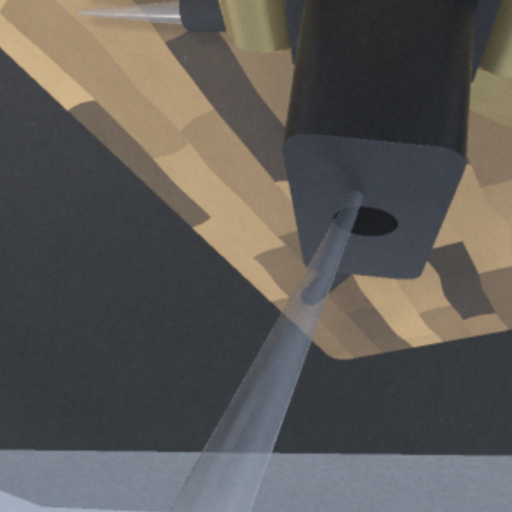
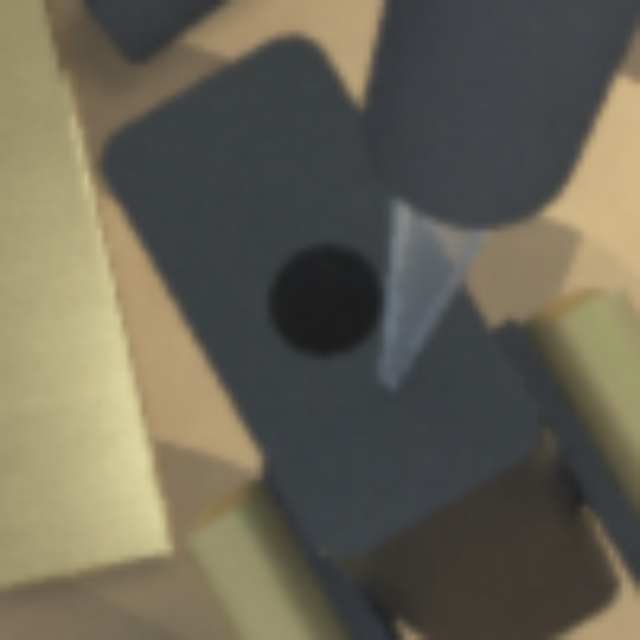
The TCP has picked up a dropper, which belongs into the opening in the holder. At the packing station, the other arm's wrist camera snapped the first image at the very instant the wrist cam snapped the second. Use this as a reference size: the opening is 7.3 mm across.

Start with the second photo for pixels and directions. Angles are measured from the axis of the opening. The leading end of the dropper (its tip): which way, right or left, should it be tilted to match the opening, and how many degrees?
Right, 16°
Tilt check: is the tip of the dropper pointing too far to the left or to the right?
left
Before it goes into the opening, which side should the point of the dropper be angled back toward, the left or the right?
It should be angled back toward the right.
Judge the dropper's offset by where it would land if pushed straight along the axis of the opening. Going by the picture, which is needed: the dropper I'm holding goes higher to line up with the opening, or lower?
higher
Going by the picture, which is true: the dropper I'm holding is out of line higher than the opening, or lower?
lower
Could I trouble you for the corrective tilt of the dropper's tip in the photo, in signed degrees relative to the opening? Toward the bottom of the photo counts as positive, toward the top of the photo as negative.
-4°
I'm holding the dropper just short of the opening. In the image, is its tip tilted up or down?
Down
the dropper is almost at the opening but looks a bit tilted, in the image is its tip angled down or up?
its tip is angled down.
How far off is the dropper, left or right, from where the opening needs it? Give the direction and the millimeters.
4.3 mm right
